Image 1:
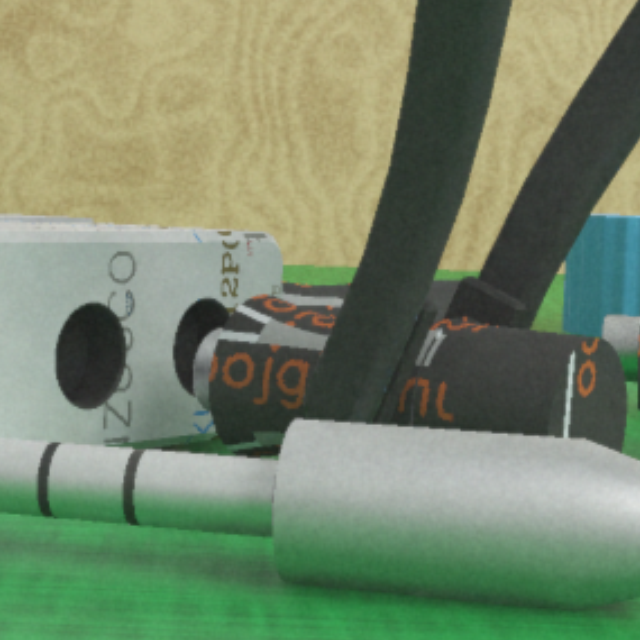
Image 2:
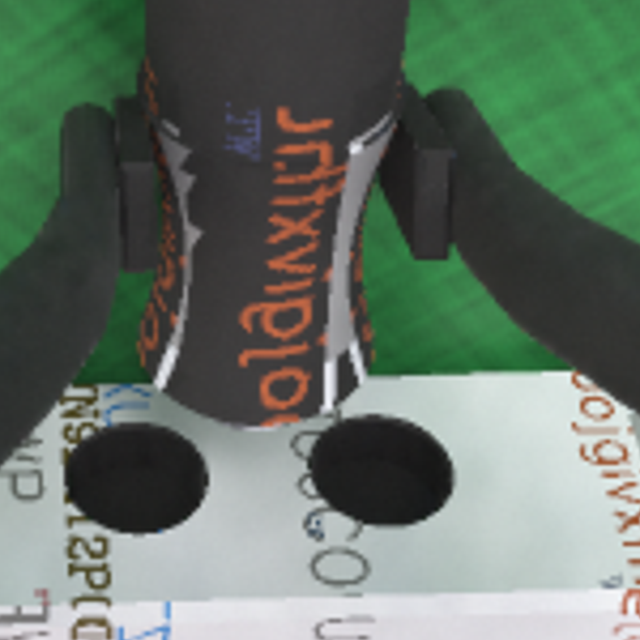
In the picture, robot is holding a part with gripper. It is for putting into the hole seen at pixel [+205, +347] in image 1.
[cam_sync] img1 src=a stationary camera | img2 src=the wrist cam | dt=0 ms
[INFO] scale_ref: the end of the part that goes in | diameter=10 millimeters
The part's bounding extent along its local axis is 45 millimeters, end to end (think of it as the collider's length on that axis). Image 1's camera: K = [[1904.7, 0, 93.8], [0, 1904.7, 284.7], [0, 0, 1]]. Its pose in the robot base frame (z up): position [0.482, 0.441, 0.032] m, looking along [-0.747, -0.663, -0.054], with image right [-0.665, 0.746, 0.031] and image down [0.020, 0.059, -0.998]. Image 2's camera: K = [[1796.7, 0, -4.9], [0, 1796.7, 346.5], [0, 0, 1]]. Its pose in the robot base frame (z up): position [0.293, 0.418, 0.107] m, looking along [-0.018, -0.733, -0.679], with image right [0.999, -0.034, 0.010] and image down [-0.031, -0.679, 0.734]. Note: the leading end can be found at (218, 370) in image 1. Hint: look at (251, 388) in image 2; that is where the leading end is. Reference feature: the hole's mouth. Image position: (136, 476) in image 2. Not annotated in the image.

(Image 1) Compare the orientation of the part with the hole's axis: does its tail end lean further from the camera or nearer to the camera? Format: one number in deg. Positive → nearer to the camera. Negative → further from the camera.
-1.6

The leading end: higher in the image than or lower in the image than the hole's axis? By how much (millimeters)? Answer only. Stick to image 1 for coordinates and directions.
Lower, 2 mm

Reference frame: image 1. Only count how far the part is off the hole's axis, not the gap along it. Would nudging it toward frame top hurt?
No

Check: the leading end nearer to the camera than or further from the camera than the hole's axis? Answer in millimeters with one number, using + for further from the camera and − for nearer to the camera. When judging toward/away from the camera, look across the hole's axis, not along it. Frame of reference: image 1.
-9

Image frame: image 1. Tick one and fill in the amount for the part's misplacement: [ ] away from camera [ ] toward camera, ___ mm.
Toward camera, 9 mm

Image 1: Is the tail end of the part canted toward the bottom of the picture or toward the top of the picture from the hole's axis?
Down

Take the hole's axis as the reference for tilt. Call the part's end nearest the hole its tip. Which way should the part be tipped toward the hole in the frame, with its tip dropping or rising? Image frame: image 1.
dropping
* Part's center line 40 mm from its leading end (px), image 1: (538, 417)
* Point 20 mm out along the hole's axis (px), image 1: (343, 362)
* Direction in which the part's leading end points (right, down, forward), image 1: [-0.76, -0.09, 0.64]
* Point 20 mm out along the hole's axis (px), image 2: (142, 312)
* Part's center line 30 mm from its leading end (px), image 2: (270, 91)
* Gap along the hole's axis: 9 mm
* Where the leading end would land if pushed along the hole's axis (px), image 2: (244, 460)
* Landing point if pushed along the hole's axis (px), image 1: (155, 363)
